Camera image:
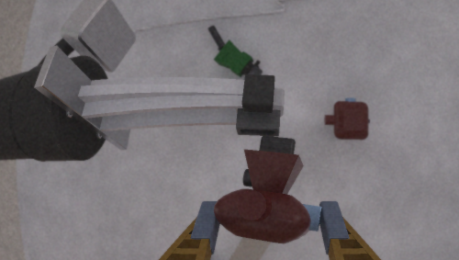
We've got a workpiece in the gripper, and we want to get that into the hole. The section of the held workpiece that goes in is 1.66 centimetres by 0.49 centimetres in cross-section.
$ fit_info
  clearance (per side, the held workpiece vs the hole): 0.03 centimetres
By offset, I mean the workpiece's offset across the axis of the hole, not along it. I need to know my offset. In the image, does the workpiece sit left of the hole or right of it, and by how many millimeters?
Right of it, 10.2 mm
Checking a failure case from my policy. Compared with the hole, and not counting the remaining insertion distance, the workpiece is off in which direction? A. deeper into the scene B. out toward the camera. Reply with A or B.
B
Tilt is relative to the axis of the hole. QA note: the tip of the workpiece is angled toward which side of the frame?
Right
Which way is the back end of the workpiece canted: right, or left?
It's canted left.
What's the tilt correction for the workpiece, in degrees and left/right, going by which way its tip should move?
6° left
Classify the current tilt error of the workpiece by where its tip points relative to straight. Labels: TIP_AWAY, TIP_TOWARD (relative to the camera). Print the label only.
TIP_TOWARD
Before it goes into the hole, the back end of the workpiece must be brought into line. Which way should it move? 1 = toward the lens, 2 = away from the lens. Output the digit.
1
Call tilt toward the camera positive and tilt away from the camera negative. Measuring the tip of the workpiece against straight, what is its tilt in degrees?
+6°
